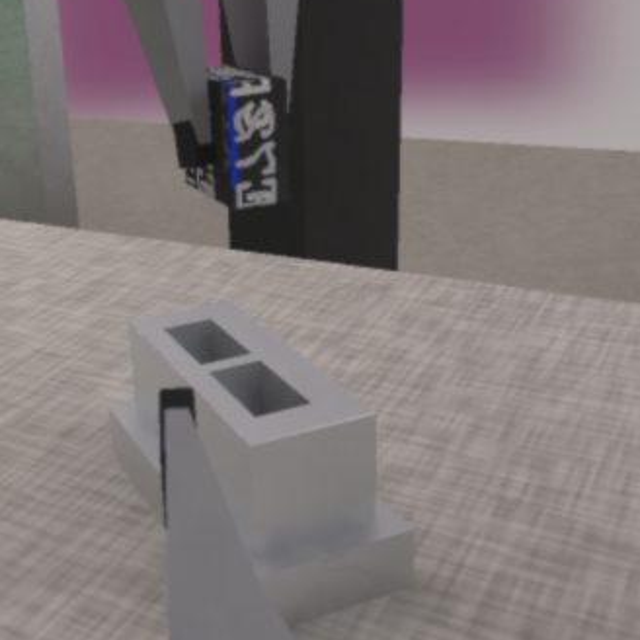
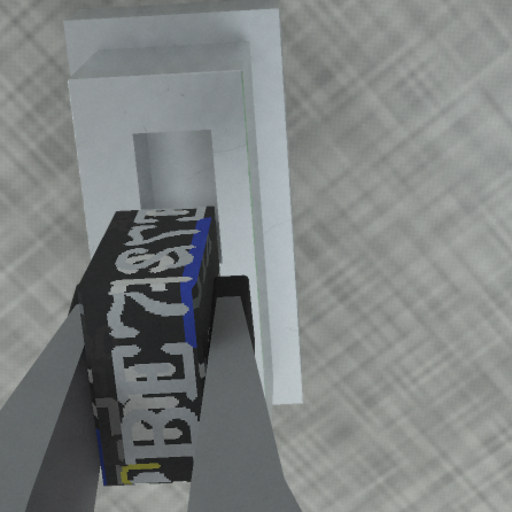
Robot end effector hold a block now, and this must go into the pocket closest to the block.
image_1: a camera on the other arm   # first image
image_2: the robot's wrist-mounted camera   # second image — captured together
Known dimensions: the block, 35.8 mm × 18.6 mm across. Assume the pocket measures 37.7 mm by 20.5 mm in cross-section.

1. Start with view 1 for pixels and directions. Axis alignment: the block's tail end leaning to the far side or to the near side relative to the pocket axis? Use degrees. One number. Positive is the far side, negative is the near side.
0
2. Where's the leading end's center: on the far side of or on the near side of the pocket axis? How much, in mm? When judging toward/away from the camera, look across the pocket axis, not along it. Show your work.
View 1: leading end at (235, 193), pocket at (257, 387)
View 2: leading end at (174, 293), pocket at (178, 199)
Let g be the gap along the axis, d the offset away from view 1's camera, and s the offset to the right in view 1
s ≈ -4.9 mm
In view 1 it looks 60.0 mm out along the axis: 0.89 g + 0.45 d = 60.0
In view 2 it looks 17.5 mm out along the axis: 0.35 g + 0.94 d - 0.03 s = 17.5
Solving: g = 71.6 mm, d = -8.2 mm
Final answer: near side, 8.2 mm
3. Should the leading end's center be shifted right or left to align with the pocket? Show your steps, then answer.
Leading end at (235, 193), pocket at (257, 387)
Gap along the axis ≈ 71.3 mm
Pushed straight in, it lands at (243, 398)
Its miss has a component of 14.4 px left
Scale that way ≈ 2.96 px/mm
Offset = 14.4 / 2.96 = 4.9 mm
Final answer: right
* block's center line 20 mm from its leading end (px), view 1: (232, 129)
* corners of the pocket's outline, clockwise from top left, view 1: (208, 372), (260, 360), (311, 403), (255, 417)
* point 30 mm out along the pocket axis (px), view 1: (255, 306)
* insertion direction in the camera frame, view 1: [0.07, 0.93, 0.35]
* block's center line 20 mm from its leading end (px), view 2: (161, 341)
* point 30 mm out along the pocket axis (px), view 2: (164, 241)
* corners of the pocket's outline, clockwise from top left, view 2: (132, 133), (211, 129), (222, 263), (147, 267)
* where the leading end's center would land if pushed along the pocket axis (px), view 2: (206, 179)
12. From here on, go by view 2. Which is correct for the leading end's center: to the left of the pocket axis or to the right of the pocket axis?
right
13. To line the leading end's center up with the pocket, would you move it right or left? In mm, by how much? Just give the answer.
left, 5.4 mm
